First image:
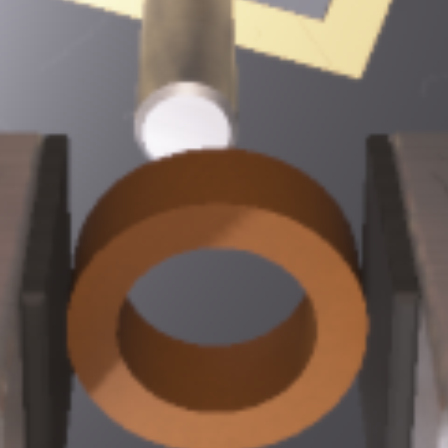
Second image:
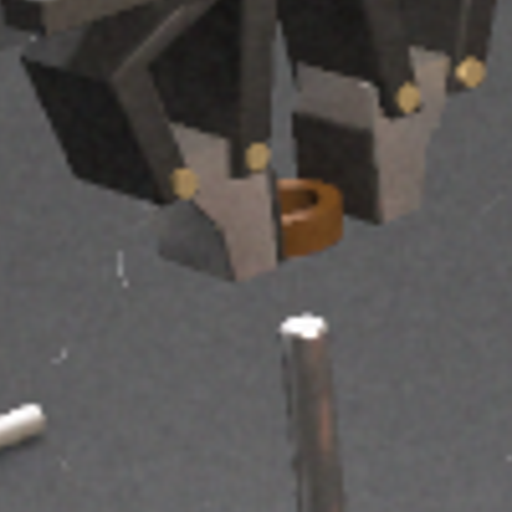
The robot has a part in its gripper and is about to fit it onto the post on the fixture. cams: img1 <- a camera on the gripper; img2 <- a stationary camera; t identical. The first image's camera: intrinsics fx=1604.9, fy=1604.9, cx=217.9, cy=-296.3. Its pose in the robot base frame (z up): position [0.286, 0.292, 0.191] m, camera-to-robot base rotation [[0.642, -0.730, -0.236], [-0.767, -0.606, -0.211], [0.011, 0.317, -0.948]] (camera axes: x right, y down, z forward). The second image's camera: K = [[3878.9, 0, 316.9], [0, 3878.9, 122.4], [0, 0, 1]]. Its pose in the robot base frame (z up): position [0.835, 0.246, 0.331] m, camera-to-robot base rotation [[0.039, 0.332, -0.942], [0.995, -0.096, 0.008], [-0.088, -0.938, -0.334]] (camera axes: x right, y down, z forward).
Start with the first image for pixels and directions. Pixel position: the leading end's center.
(215, 267)

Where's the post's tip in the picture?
(186, 132)

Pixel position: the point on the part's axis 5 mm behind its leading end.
(216, 316)

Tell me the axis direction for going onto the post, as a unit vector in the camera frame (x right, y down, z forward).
[-0.01, -0.32, 0.95]

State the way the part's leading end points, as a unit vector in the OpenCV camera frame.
[-0.01, -0.32, 0.95]

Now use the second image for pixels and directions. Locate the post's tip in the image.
(303, 324)

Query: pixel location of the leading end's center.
(284, 237)

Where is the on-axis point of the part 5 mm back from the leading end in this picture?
(281, 209)

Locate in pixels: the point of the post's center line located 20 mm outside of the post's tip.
(292, 213)

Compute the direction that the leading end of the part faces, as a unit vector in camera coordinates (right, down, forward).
[0.09, 0.94, 0.34]

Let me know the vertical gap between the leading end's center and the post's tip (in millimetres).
16 mm

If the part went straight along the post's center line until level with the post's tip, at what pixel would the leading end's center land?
(293, 328)

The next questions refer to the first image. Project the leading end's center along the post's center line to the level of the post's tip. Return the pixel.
(214, 134)

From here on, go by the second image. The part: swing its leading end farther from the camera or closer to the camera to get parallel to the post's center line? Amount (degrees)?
0°

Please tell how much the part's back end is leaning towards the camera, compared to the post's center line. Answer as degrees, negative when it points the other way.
0

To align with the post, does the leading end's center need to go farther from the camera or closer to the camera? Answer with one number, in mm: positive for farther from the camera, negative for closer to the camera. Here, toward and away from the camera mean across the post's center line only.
+1

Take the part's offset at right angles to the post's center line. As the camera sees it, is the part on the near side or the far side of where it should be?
the near side

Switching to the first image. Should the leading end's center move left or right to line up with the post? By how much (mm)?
Left, 2 mm
